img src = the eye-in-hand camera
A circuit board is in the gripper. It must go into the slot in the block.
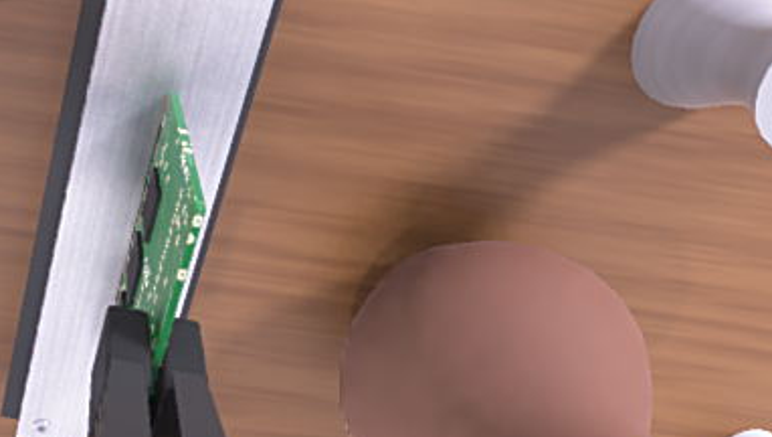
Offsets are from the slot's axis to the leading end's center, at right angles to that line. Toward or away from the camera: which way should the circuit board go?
Away from the camera

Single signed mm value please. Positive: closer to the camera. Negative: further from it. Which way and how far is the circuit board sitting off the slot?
7

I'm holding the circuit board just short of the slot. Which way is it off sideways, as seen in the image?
Right.

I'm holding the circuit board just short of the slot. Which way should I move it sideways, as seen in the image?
Left.

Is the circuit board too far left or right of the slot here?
right
